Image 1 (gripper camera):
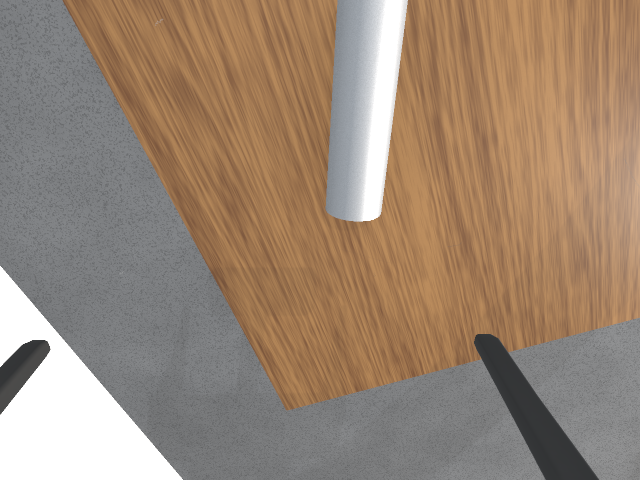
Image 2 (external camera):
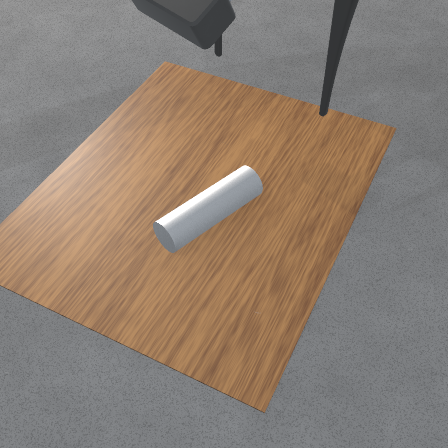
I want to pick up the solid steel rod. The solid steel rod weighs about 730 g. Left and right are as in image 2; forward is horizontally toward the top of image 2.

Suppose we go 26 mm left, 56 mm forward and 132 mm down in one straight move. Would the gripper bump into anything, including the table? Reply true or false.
false
